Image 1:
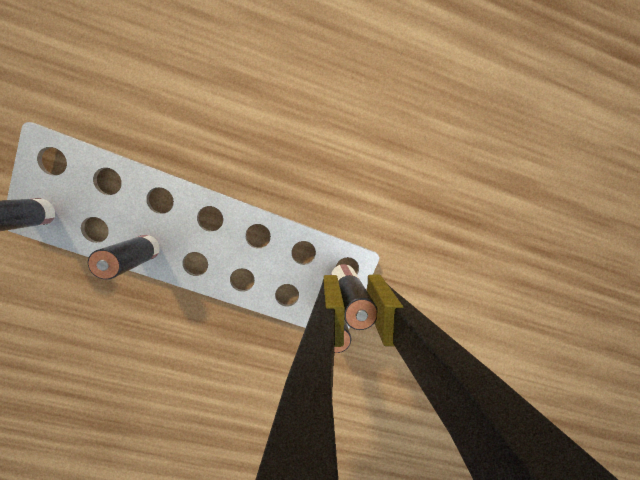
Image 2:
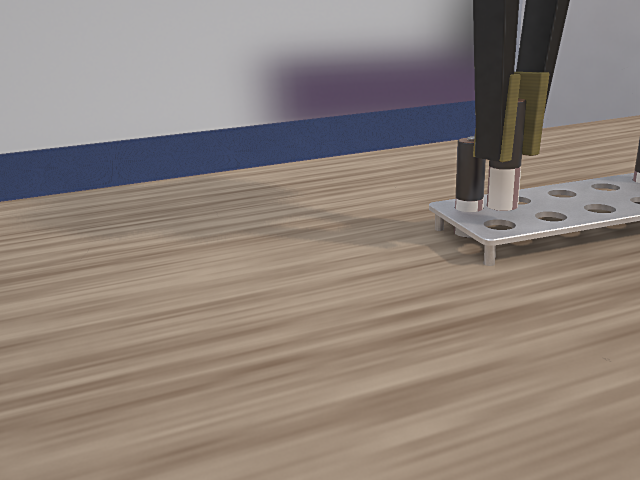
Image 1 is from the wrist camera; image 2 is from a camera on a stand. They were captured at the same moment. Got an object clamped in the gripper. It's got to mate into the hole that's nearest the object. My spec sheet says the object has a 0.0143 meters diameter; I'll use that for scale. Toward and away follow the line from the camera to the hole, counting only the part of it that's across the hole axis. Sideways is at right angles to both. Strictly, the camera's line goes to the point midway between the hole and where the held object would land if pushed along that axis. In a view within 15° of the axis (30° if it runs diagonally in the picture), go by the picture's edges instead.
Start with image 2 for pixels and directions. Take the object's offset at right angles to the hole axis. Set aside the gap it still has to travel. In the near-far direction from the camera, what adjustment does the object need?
Move it nearer the camera.
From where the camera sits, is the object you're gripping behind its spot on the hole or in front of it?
Behind
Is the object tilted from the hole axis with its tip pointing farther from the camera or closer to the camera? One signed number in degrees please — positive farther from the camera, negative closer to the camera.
0
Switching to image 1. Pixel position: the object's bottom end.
(343, 275)
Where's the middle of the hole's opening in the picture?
(347, 268)
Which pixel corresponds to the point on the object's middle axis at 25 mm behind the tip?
(350, 291)
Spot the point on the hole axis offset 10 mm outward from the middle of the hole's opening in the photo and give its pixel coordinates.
(350, 273)
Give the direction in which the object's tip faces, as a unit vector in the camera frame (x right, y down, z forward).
[-0.07, -0.19, 0.98]
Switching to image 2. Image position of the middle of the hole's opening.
(499, 224)
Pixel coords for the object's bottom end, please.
(502, 206)
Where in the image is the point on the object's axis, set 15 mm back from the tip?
(504, 176)
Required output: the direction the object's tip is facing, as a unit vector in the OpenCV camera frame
[0.06, 0.93, 0.37]
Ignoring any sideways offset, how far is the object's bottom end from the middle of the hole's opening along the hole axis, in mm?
7.7 mm
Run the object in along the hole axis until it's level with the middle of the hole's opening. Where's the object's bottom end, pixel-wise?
(501, 221)
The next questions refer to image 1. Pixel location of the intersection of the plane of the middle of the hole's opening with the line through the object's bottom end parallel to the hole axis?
(341, 271)
